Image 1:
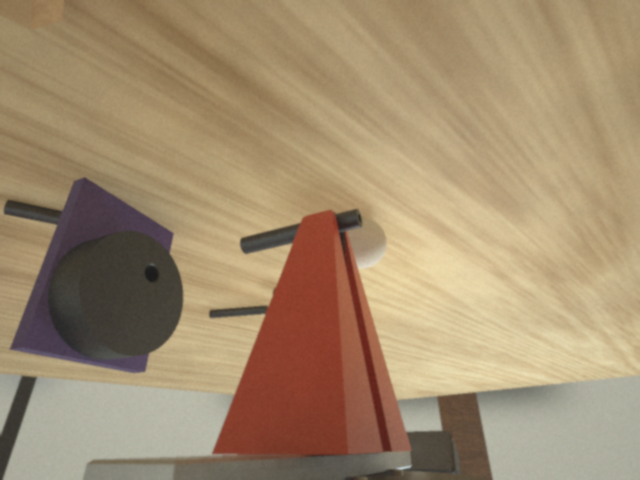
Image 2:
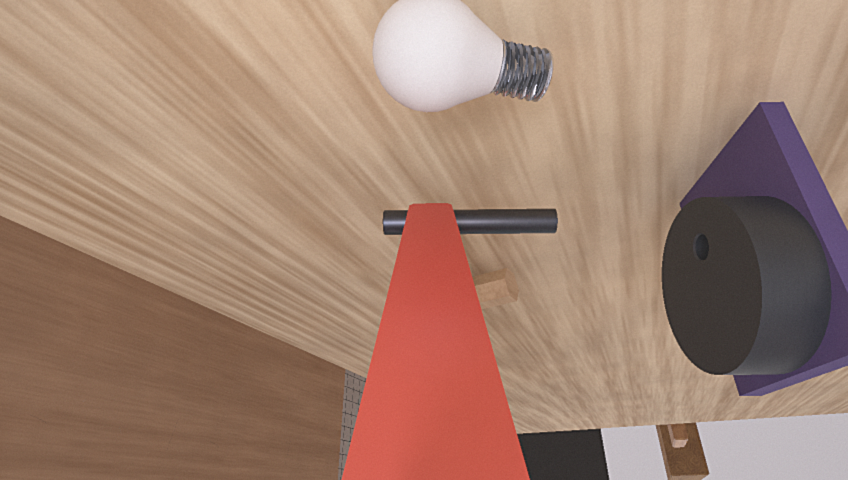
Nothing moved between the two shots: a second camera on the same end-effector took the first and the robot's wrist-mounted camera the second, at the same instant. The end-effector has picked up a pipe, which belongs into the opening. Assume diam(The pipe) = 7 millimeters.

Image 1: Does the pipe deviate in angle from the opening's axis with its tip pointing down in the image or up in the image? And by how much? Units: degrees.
0°
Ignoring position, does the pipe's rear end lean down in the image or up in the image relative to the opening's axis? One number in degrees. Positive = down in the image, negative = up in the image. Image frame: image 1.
0
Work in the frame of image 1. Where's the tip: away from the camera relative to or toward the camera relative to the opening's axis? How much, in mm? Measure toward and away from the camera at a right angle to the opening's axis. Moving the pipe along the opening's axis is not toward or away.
7.9 mm away
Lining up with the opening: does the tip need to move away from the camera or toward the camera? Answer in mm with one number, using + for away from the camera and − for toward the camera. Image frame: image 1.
-7.9
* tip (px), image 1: [244, 245]
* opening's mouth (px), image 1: [152, 273]
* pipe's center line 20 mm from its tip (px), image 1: [289, 234]
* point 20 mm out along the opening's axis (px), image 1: [190, 264]
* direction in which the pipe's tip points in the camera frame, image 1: [-0.91, 0.21, 0.35]
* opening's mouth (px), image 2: [700, 247]
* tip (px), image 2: [554, 220]
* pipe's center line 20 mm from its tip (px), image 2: [483, 221]
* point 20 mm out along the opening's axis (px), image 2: [629, 248]
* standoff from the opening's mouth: 41.4 mm
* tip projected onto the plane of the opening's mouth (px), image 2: [703, 218]
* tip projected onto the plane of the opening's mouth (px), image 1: [164, 264]
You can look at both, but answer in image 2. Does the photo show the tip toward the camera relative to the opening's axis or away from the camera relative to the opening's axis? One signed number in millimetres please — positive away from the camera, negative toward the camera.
-1.5
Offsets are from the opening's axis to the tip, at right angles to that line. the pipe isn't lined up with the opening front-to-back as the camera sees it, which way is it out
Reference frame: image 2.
forward, toward the camera
